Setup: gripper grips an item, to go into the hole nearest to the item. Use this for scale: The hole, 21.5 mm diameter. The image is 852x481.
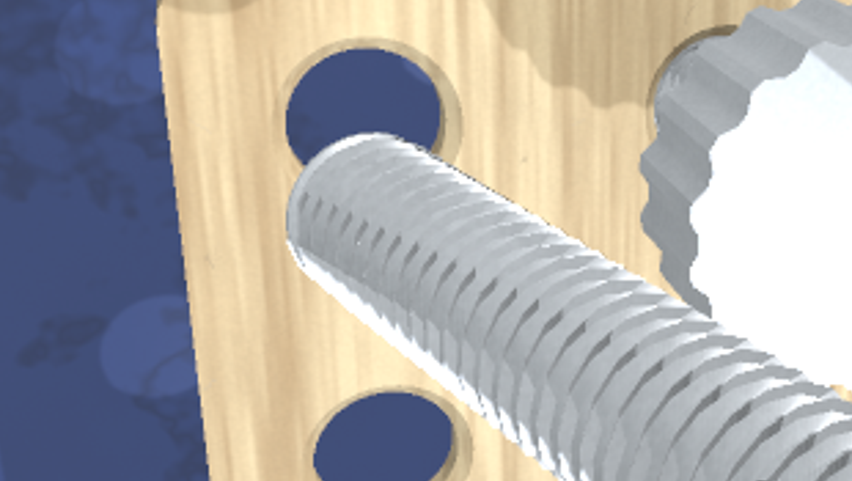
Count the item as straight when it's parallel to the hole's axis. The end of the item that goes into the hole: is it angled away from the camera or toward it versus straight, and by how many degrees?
Toward the camera, 6°
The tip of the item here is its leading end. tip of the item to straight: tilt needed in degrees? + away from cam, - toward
+6°
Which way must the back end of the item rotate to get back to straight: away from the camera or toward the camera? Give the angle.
Toward the camera, 6°
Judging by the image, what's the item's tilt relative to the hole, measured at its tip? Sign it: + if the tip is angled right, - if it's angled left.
-15°
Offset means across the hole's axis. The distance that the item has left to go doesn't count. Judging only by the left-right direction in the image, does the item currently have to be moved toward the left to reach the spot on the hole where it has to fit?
No
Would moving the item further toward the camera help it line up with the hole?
No
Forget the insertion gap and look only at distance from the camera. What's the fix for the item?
Move it away from the camera.
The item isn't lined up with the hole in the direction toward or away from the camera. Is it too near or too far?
Too near
